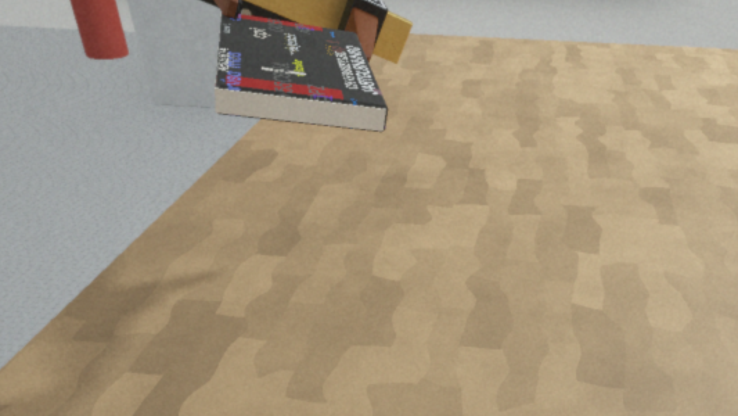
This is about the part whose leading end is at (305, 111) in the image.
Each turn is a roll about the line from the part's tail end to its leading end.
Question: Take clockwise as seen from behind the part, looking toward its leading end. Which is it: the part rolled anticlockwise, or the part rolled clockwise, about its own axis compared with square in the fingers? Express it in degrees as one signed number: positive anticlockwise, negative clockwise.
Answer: -14

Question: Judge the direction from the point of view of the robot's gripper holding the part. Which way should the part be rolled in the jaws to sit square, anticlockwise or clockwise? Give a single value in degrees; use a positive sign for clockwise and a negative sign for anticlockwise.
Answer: -14

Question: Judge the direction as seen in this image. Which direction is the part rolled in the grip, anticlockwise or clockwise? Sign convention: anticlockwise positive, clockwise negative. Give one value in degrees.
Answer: 14

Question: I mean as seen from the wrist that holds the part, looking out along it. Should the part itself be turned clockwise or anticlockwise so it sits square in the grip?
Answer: anticlockwise
